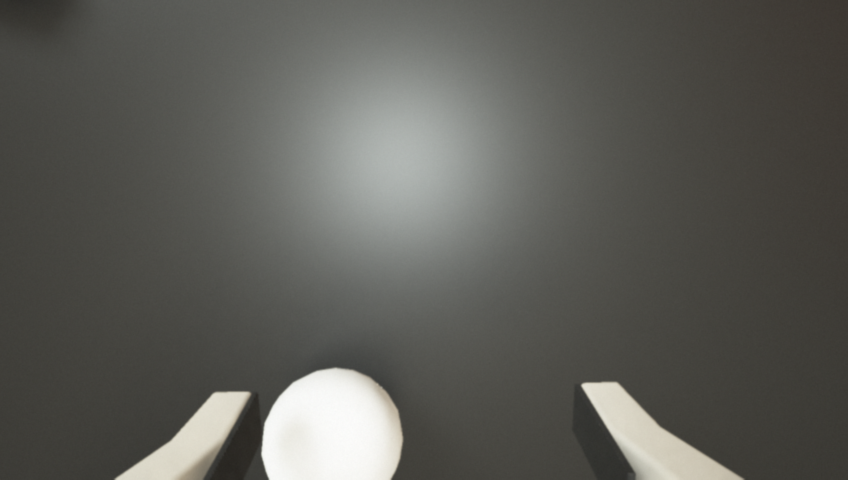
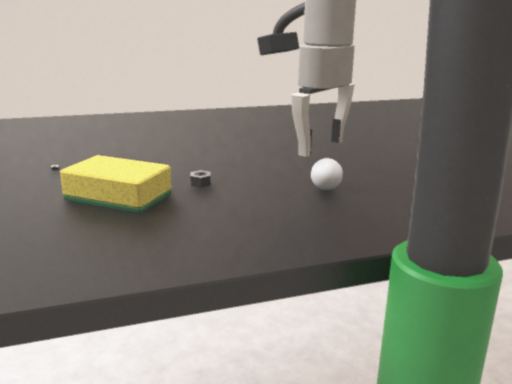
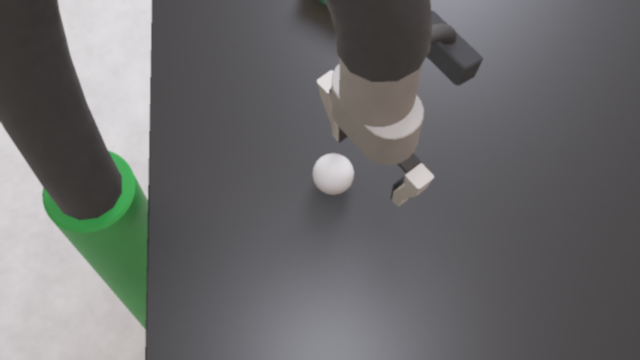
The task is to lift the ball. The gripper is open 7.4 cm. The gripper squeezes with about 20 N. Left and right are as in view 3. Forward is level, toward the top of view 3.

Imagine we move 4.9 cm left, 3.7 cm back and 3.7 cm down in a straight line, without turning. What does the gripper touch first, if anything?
The ball
